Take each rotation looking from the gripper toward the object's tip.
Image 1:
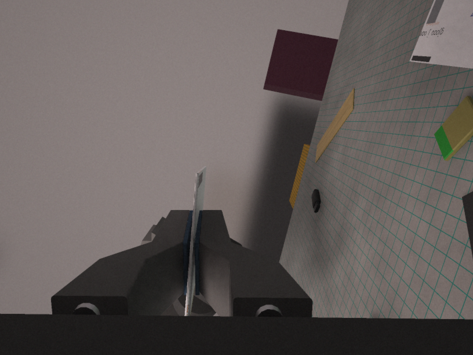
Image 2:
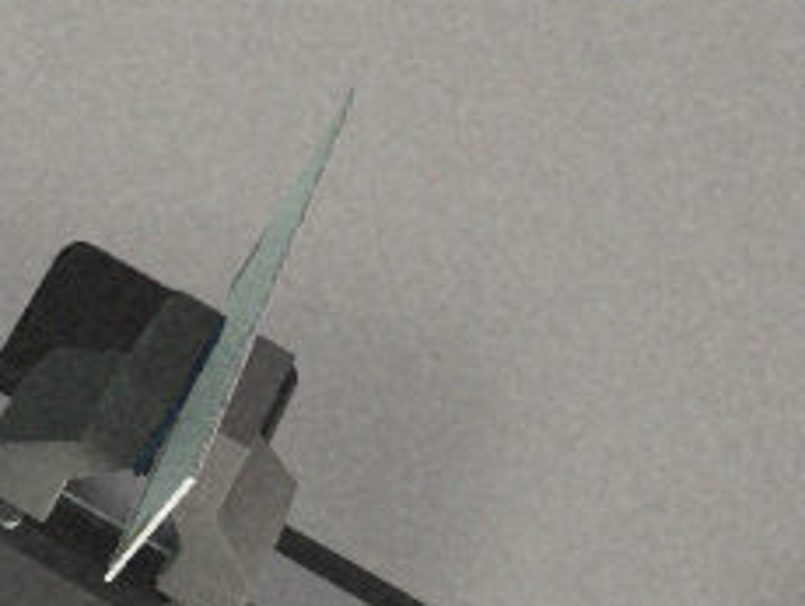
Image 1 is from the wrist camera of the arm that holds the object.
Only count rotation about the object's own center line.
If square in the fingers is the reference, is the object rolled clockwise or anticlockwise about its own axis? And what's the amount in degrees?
Clockwise, 5°

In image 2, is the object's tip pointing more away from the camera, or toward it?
Toward

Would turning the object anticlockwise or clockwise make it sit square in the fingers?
Anticlockwise
